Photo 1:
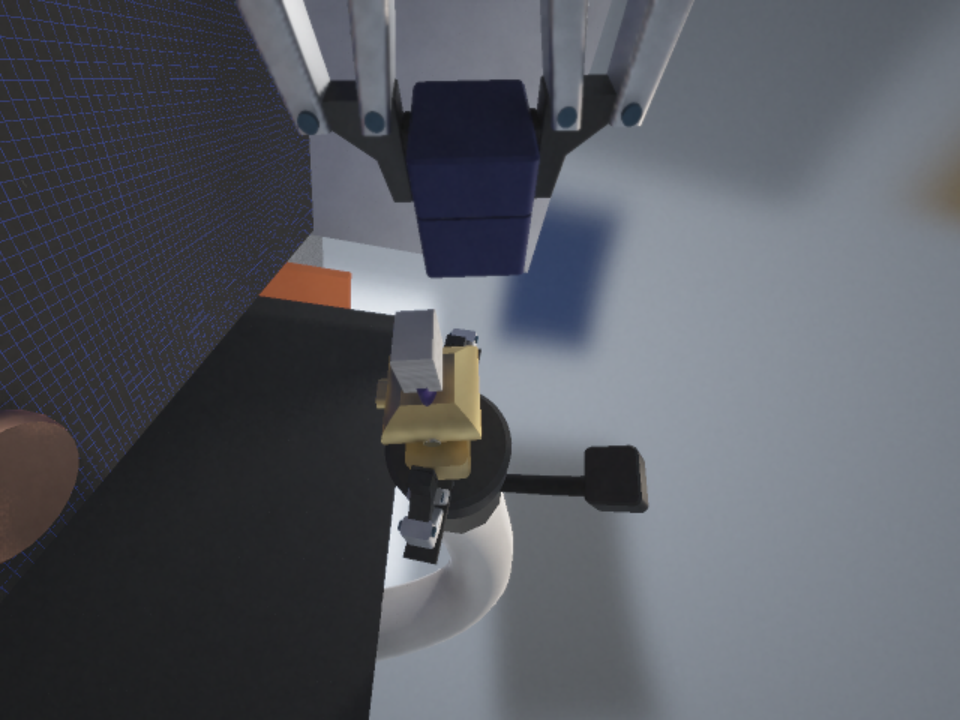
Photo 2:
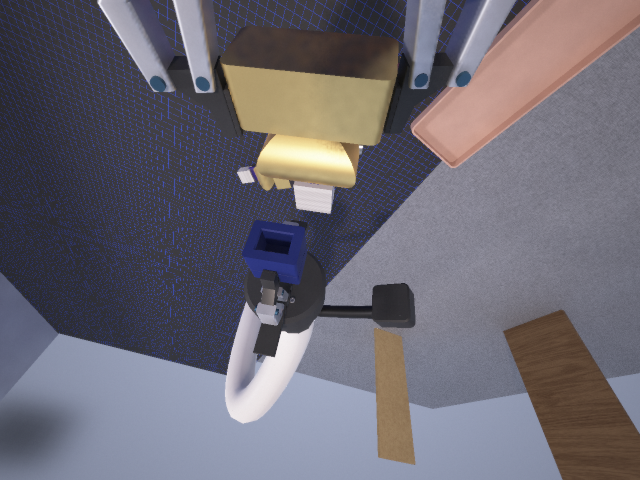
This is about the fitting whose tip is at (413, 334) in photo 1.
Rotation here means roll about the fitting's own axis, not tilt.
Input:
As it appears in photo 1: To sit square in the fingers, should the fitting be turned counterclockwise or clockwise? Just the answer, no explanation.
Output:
Clockwise
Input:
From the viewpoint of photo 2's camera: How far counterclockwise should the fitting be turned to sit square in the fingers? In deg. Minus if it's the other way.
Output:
12
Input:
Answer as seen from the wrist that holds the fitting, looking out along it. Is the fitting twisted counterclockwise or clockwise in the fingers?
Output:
Clockwise
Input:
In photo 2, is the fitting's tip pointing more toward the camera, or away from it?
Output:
Away
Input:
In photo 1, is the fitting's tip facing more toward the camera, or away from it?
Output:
Toward
